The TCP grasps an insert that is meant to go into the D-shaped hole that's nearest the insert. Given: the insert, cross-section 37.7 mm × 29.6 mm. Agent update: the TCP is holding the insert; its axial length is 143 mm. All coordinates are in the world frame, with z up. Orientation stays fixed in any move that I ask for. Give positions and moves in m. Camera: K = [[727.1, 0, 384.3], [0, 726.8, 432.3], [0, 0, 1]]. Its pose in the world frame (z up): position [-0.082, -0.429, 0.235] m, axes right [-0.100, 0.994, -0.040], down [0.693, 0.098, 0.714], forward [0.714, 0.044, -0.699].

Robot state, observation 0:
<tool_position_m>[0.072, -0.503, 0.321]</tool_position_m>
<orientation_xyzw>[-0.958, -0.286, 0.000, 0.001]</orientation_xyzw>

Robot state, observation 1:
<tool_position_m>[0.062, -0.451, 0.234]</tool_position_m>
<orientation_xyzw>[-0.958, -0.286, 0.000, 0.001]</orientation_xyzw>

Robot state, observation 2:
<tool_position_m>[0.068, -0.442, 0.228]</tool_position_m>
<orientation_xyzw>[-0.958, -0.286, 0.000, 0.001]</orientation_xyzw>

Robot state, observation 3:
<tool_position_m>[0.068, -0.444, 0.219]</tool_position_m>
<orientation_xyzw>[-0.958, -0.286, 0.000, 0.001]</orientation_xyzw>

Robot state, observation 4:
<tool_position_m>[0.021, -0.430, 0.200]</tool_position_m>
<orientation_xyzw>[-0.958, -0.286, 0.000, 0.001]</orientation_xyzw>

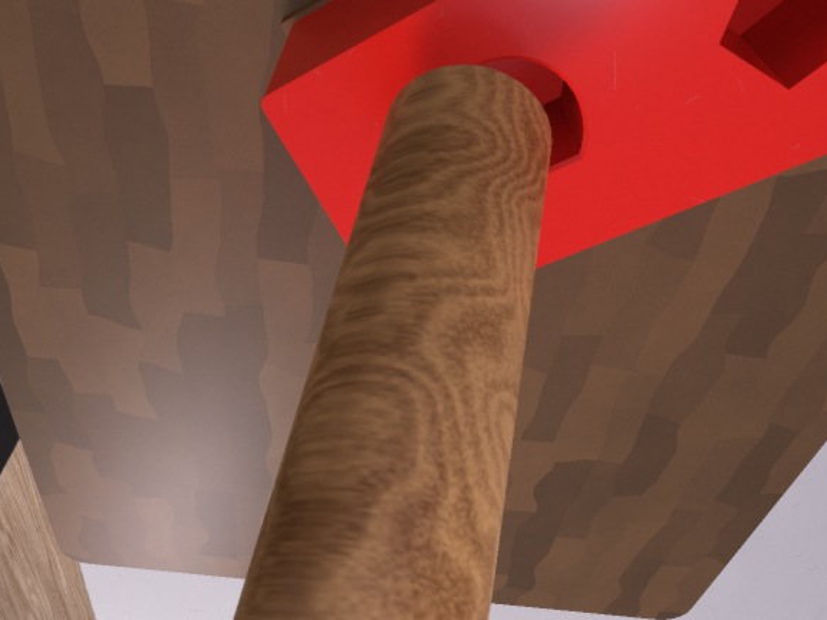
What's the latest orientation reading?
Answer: [-0.958, -0.286, 0.000, 0.001]
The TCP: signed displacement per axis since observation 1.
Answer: [-0.041, 0.021, -0.034]
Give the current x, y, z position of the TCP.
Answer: [0.021, -0.430, 0.200]
